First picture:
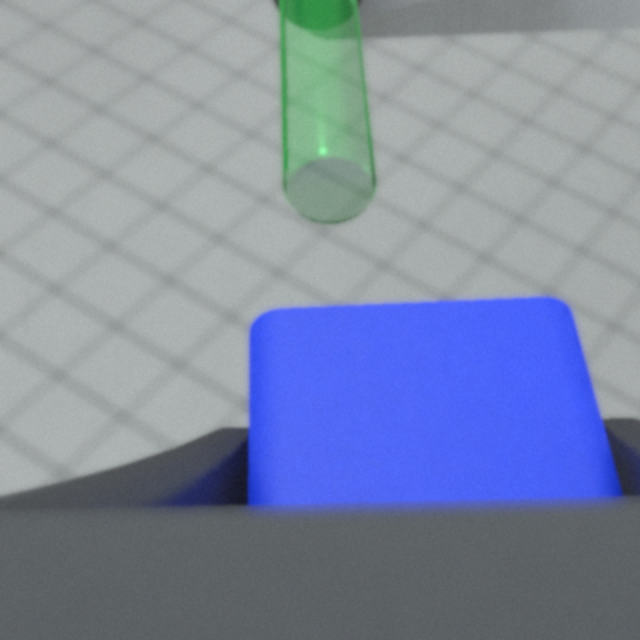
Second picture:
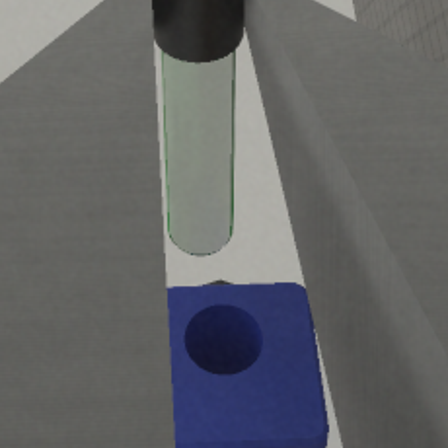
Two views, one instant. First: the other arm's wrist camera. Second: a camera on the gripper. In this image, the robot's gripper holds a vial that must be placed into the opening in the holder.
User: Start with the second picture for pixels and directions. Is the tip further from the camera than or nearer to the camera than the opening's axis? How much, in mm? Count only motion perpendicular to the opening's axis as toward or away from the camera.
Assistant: further, 2.1 mm
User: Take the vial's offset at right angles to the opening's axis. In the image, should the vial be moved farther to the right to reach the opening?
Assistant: Yes
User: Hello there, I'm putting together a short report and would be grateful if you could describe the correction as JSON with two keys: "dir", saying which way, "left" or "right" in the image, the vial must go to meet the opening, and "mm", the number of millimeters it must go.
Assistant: {"dir": "right", "mm": 3.8}
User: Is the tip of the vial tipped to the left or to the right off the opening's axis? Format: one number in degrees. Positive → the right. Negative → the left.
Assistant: +0.9
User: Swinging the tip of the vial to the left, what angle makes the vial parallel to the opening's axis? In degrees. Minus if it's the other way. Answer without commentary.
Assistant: +0.9
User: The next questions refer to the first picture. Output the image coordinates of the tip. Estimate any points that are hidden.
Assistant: [330, 191]
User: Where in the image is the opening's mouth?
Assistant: [370, 386]
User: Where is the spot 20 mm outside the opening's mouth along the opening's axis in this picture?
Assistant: [357, 241]
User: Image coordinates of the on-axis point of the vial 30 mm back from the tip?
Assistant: [320, 32]
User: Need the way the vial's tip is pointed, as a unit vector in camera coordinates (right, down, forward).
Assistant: [0.09, 0.69, -0.71]
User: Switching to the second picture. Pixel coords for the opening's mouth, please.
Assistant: [223, 338]
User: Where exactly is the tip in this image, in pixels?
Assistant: [200, 231]
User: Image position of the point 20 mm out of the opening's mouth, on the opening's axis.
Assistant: [226, 259]
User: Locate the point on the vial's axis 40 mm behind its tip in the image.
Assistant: [198, 29]
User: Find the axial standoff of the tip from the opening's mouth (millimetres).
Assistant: 23.6 mm
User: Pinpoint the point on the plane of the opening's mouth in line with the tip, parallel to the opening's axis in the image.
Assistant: [199, 325]
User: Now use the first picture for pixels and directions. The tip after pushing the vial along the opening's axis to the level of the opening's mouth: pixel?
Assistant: [342, 358]
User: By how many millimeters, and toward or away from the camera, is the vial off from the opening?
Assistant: 3.8 mm toward the camera.
